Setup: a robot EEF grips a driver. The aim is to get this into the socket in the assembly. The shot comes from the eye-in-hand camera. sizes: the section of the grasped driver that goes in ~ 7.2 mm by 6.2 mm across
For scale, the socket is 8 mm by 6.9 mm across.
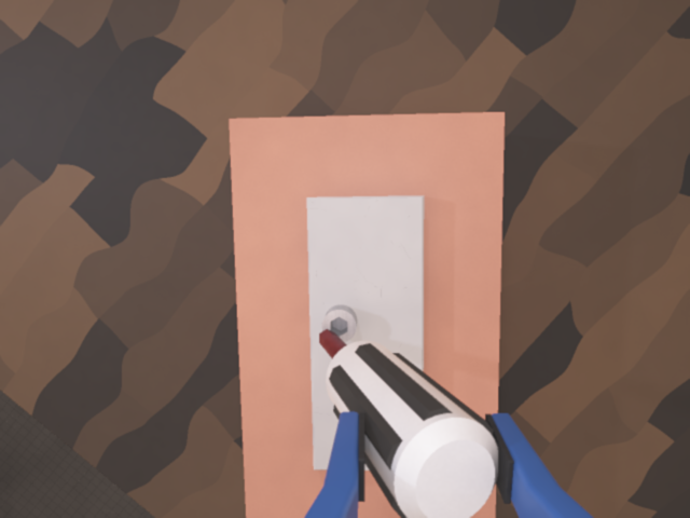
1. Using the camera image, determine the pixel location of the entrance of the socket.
[339, 326]
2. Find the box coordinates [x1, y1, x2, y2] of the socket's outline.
[330, 317, 347, 335]
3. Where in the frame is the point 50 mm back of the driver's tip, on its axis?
[366, 382]
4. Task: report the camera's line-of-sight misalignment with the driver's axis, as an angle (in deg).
21°
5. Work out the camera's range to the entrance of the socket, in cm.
19.3 cm
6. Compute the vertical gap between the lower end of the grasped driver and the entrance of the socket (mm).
2 mm
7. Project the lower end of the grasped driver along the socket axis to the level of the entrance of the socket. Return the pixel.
[327, 335]
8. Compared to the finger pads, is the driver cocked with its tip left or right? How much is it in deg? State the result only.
left, 18°
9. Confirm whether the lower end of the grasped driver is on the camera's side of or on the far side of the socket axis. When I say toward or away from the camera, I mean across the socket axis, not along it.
far side
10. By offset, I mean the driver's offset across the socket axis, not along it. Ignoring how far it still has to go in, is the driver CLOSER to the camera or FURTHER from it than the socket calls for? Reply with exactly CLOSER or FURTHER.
FURTHER
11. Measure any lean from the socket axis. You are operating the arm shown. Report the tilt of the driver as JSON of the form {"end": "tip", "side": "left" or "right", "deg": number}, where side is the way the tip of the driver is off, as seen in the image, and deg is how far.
{"end": "tip", "side": "left", "deg": 19}
